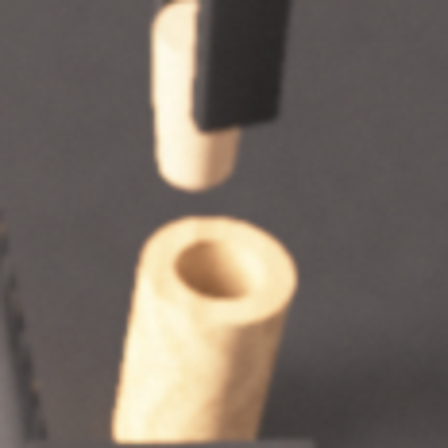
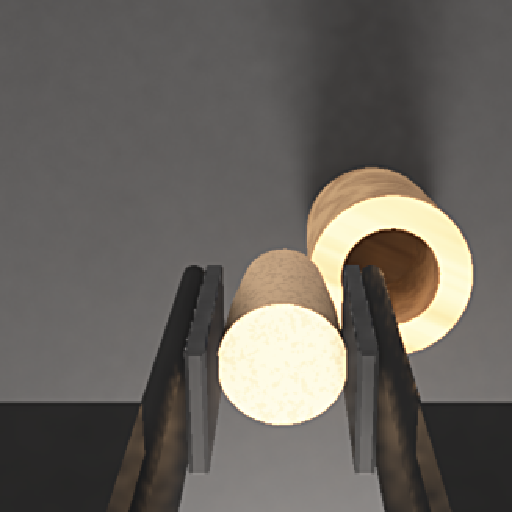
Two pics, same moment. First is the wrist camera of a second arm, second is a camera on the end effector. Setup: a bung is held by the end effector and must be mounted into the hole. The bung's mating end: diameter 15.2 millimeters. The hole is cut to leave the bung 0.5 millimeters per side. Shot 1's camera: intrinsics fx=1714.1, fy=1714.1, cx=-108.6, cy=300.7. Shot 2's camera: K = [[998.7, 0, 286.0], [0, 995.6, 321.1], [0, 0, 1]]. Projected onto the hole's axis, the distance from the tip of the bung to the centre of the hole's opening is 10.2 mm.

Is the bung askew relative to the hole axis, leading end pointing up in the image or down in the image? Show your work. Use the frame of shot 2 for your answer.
Leading end at x=283, y=288
30 mm back along its center line: x=282, y=363
If it were straight, that would be at x=279, y=341
The difference has a component of 22.7 px down in the image
At about 7.71 px/mm, that's 22.7 / 7.71 = 2.9 mm
Its rear end leans asin(2.9 / 30) = 6° that way, so its leading end points up in the image
So: Up

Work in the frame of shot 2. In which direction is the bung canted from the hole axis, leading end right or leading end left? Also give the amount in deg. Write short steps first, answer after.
Leading end at x=283, y=288
30 mm back along its center line: x=282, y=363
If it were straight, that would be at x=279, y=341
The difference has a component of 2.6 px right
At about 8.05 px/mm, that's 2.6 / 8.05 = 0.3 mm
Its rear end leans asin(0.3 / 30) = 1° that way, so its leading end points left
So: 1° left

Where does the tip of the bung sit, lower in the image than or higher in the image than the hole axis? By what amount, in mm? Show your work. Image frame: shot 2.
Leading end at x=283, y=288, hole at x=390, y=277
Gap along the axis ≈ 10.2 mm
Pushed straight in, it lands at x=284, y=275
Its miss has a component of 1.9 px up in the image
Scale that way ≈ 6.0 px/mm
Offset = 1.9 / 6.0 = 0.3 mm
So: 0.3 mm higher
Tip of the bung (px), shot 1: x=196, y=163
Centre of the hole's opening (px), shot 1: x=217, y=269
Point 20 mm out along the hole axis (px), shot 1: x=235, y=184
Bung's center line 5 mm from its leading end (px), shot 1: x=198, y=142
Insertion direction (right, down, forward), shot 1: [-0.01, 0.71, 0.71]
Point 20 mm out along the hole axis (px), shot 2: x=403, y=306
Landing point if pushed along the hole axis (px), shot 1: x=189, y=205

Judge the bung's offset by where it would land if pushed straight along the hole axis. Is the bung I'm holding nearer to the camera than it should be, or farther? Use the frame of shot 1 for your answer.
It's farther than it should be.

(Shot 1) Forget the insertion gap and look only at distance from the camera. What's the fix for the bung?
Move it toward the camera.
